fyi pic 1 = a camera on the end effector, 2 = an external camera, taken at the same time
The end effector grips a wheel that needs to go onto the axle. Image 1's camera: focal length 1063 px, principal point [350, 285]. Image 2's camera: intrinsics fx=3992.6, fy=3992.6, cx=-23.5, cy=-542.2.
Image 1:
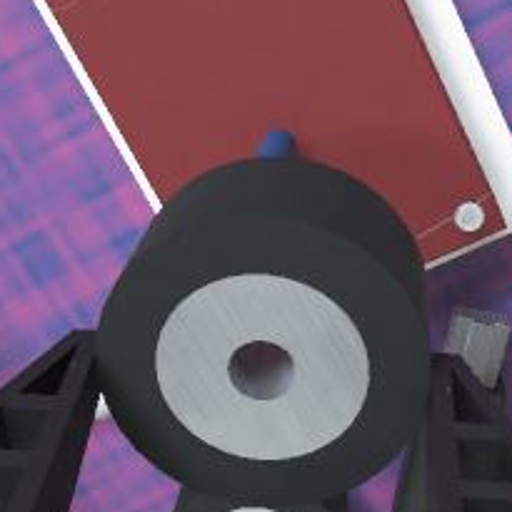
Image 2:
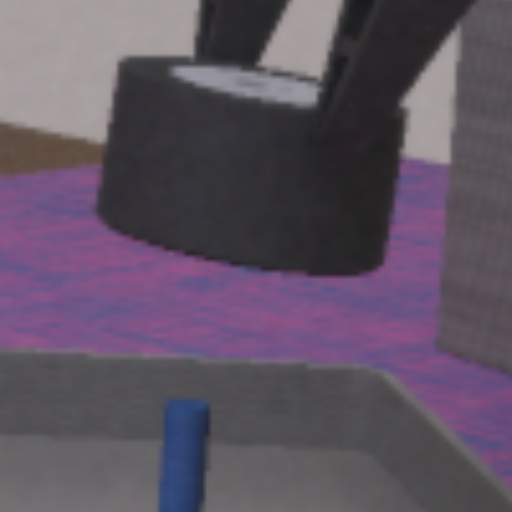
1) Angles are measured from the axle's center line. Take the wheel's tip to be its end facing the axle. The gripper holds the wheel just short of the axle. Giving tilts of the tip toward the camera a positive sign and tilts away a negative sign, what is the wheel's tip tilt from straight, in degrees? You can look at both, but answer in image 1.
+5°
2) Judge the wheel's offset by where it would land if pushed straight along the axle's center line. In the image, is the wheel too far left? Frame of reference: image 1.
No
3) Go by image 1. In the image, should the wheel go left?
Yes
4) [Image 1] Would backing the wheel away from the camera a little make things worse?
Yes
